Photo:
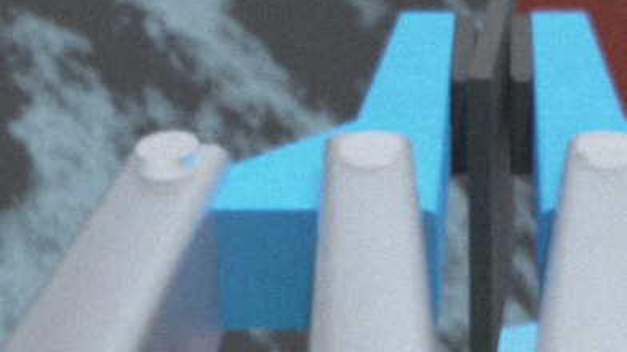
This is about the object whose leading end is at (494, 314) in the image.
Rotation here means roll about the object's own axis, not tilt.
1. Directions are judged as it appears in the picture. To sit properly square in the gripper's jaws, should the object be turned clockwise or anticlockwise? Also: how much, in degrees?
5.5° anticlockwise
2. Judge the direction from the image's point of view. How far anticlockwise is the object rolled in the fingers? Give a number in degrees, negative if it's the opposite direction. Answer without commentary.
-5.5
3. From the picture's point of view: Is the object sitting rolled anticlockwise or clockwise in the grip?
clockwise
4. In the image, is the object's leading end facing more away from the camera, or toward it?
away
